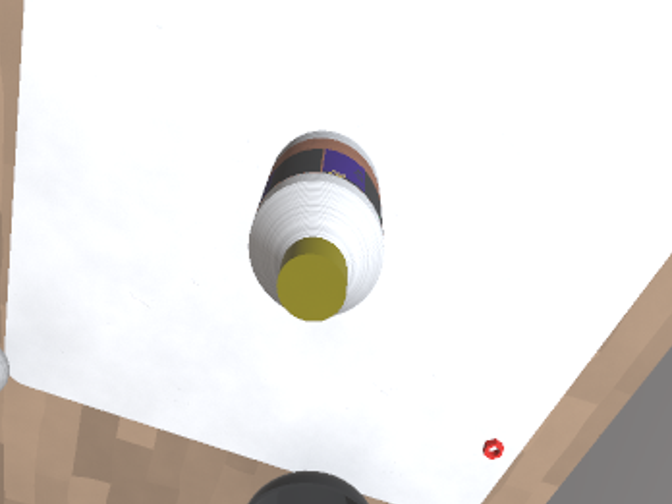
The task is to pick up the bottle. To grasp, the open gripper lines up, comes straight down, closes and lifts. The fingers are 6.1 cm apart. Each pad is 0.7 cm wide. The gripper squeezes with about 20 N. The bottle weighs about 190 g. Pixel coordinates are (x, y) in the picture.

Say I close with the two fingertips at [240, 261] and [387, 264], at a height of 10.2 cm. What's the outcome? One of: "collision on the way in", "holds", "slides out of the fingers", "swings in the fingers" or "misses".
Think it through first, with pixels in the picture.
Way in: clear.
The fingers overlap it by 1.9 cm from their tips.
Width at the pads: 2.7 cm
Once gripped, the pads press on it head-on.
Weight: about 190 g
Center of mass: [320, 226], 0.3 cm horizontally from the middle of where it's gripped
The pads can hold that.
Answer: holds
